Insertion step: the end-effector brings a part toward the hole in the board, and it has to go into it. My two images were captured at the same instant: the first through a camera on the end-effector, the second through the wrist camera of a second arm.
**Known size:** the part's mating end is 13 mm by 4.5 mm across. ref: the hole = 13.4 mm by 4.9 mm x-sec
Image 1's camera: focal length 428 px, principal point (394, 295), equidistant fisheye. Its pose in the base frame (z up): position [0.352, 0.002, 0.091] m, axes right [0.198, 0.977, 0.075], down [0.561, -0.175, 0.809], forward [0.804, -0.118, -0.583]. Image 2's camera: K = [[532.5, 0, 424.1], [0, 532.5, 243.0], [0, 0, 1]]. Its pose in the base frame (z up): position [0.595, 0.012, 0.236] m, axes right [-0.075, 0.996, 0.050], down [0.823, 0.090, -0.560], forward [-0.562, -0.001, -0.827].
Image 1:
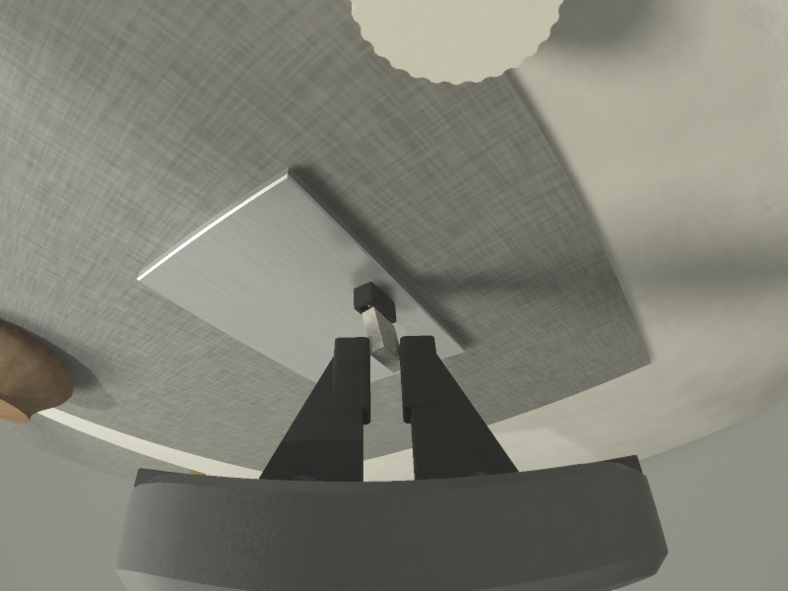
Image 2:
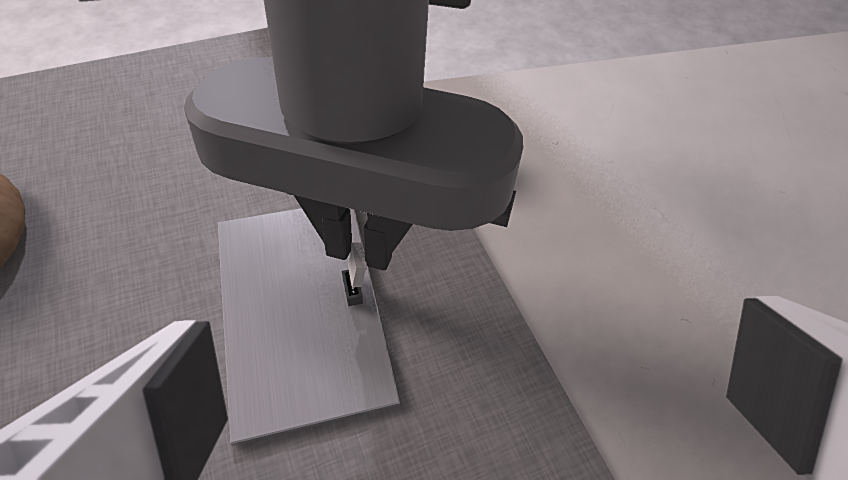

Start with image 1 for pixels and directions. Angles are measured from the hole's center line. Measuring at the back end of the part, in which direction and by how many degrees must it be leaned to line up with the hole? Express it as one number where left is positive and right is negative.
+8°

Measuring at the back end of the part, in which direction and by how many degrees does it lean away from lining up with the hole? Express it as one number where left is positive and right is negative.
-8°

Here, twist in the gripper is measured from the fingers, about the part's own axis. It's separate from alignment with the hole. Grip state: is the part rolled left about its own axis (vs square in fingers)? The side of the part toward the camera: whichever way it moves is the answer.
yes

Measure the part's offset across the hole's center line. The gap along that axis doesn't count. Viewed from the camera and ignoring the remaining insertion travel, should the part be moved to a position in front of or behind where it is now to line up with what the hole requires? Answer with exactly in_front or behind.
behind

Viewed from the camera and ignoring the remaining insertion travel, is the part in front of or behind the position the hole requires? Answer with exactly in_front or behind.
in_front

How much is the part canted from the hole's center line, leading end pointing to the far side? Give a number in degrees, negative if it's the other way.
8

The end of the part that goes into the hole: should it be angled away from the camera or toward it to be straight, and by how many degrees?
Toward the camera, 8°

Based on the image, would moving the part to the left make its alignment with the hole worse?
No
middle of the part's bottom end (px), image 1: (378, 319)
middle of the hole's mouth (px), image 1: (375, 315)
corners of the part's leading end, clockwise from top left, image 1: (361, 312), (373, 305), (393, 325), (382, 331)
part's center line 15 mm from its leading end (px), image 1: (387, 355)
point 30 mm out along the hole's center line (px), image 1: (381, 398)
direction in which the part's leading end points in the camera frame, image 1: [-0.22, -0.71, 0.67]
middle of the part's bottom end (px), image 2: (354, 276)
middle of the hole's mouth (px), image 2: (351, 283)
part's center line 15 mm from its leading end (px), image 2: (358, 257)
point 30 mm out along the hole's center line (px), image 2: (347, 248)
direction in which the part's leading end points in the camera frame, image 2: [-0.22, 0.62, 0.75]
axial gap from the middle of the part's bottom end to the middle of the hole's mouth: 3.1 mm
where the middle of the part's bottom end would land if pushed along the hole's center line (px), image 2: (354, 279)
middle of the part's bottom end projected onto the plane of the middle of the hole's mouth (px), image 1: (377, 311)
